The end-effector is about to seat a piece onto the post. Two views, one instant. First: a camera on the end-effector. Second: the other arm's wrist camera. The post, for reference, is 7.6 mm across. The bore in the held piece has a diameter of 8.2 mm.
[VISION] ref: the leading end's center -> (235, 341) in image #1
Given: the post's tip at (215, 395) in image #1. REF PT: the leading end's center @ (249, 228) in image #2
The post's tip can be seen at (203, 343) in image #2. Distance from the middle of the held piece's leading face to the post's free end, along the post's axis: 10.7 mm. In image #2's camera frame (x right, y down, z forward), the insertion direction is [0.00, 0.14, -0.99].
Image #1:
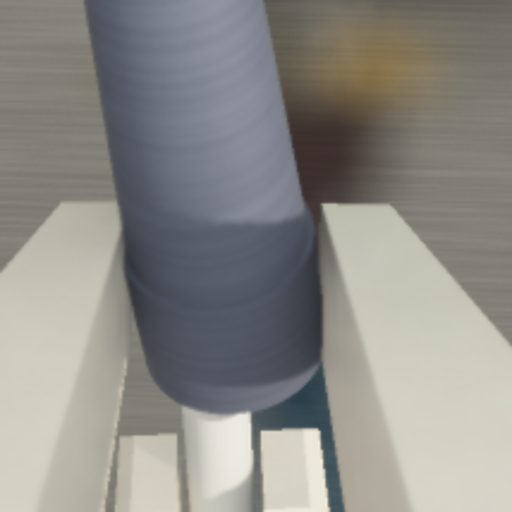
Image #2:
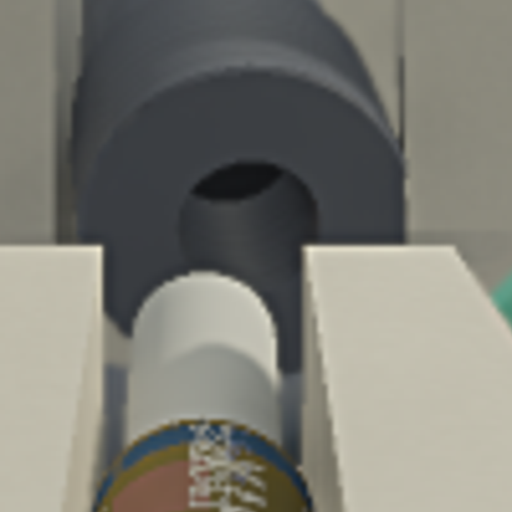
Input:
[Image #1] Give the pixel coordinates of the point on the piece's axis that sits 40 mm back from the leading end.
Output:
(180, 37)

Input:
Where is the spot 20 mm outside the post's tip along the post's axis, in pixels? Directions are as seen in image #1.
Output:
(206, 254)

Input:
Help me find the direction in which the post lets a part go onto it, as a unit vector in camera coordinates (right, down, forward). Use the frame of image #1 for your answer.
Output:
[0.05, 0.87, 0.49]

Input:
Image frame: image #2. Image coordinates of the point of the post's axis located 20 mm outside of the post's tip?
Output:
(203, 232)

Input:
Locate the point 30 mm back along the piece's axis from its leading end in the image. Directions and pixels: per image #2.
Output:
(203, 47)

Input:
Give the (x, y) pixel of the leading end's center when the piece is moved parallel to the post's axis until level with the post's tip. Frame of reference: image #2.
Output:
(252, 287)

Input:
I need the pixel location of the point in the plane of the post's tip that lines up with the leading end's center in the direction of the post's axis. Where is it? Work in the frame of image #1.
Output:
(239, 415)

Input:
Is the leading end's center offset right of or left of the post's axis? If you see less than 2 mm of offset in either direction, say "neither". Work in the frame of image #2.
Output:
right

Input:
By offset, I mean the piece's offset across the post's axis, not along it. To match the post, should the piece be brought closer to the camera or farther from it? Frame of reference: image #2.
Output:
Farther

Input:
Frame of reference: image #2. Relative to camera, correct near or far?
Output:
Far

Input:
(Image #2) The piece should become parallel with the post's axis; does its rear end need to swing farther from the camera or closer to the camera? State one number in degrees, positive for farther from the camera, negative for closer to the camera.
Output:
7

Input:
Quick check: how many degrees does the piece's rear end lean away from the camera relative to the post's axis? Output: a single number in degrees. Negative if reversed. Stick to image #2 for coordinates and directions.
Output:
-7
